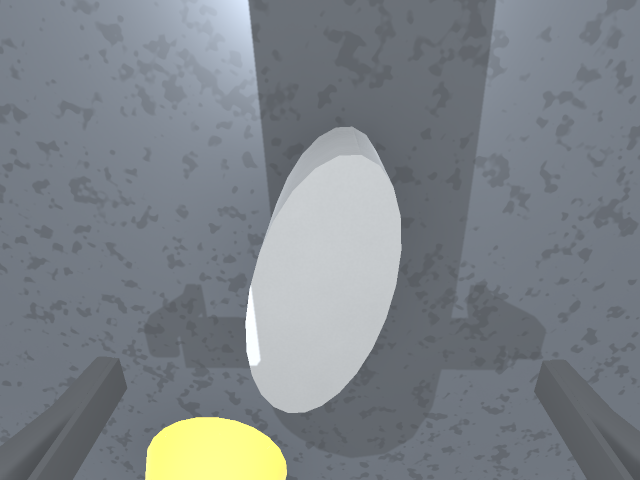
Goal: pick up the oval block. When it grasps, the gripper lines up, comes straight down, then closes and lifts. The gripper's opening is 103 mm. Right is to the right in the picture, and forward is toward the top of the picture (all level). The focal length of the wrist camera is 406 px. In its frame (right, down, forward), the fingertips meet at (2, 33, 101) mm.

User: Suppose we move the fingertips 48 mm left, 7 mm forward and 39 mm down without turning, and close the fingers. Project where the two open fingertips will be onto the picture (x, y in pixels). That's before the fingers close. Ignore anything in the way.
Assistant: (31, 269) and (339, 269)

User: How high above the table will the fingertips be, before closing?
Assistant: 21 mm

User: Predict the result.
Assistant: A finger hits the oval block on the way in.

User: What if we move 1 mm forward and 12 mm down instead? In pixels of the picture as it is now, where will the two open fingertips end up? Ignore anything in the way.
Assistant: (142, 339) and (518, 341)

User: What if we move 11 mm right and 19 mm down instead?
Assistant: (189, 327) and (544, 328)
